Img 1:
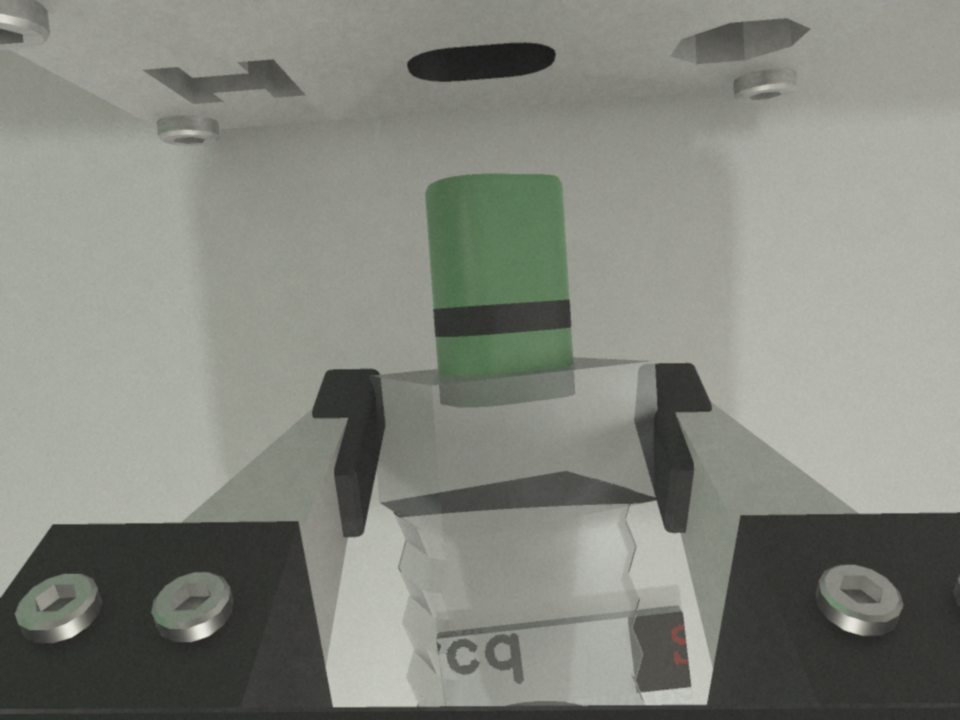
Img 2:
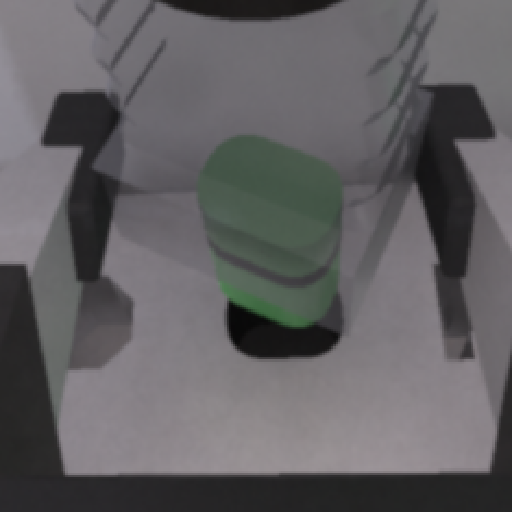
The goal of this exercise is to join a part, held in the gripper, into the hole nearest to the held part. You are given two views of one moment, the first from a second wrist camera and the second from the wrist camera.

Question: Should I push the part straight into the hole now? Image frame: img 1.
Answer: No. Roll the part 26 degrees counterclockwise, as seen from its rear end. Then slide it straight in.
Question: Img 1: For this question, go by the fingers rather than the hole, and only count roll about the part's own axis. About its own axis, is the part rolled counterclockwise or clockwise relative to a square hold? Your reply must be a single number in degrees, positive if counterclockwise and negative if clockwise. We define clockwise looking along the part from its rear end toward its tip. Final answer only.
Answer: -26
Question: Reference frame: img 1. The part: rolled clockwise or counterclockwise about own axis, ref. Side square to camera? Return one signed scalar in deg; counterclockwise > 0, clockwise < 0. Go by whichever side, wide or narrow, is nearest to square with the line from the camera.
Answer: -27
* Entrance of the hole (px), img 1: (481, 63)
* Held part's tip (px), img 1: (493, 182)
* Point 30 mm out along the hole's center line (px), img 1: (501, 367)
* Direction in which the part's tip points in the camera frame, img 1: [-0.07, -1.00, -0.07]
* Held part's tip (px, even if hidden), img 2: (277, 277)
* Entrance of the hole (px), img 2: (284, 315)
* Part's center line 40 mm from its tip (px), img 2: (258, 77)
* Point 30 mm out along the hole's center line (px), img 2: (274, 207)
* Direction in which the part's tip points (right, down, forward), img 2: [0.08, 0.56, 0.82]
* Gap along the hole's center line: 11.6 mm
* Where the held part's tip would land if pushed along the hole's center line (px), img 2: (281, 313)
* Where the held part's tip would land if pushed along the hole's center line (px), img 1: (485, 64)
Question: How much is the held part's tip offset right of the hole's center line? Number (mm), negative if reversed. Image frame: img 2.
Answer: -0.4
